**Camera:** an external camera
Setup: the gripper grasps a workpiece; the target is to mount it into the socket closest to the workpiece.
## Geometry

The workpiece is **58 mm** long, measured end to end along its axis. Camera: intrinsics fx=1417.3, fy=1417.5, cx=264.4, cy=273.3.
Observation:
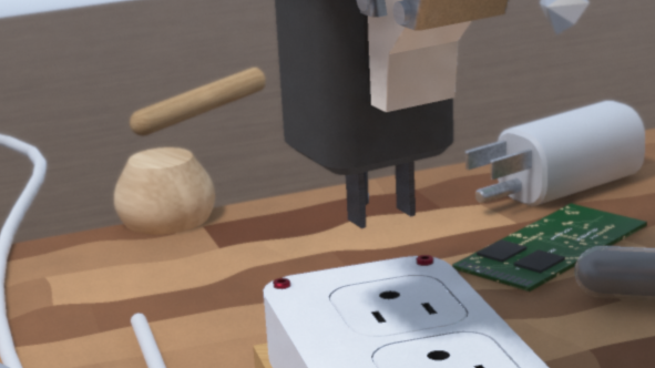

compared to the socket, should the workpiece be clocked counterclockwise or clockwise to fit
clockwise

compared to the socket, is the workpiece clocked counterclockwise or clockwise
counterclockwise

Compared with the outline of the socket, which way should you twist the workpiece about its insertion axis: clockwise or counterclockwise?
Twist it clockwise.

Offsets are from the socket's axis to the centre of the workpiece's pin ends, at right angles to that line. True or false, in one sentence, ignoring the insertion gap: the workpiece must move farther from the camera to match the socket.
True, it must move farther from the camera.

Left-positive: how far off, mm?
5.3 mm

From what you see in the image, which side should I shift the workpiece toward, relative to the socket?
The right
